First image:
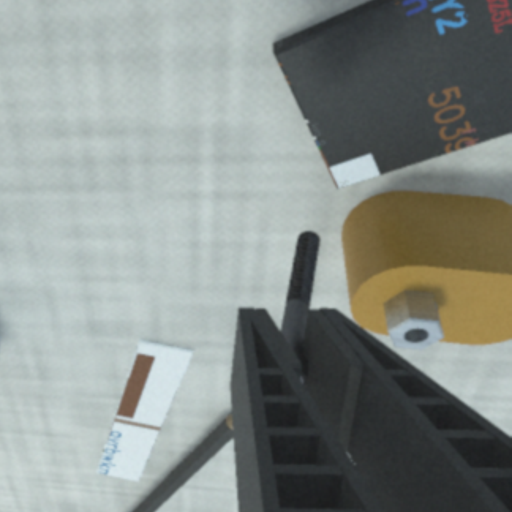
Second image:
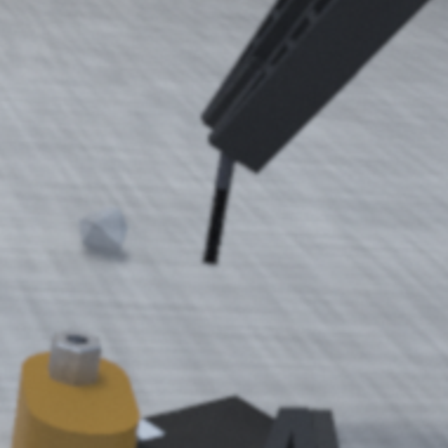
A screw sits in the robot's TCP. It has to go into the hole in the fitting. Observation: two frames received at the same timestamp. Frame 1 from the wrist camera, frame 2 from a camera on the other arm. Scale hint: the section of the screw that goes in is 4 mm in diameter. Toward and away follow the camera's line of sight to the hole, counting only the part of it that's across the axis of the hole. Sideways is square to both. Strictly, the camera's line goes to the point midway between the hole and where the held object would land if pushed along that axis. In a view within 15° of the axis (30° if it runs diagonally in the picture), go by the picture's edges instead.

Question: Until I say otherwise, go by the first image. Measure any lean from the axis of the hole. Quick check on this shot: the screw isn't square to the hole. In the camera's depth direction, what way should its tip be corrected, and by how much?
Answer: Toward the camera, 5.1°
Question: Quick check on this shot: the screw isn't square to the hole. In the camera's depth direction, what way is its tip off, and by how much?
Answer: Away from the camera, 5.1°
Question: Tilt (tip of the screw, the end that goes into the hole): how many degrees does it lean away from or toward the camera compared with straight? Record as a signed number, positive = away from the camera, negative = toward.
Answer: 5.1°
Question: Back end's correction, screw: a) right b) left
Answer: a
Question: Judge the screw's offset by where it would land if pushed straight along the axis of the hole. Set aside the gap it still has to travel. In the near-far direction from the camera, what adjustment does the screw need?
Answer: Move it farther from the camera.
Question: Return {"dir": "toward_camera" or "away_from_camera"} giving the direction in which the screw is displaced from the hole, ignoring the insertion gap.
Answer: {"dir": "toward_camera"}
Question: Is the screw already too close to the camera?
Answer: Yes
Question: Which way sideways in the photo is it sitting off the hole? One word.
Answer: left
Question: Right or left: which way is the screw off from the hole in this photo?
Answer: It's off to the left.
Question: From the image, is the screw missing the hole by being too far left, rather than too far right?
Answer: Yes
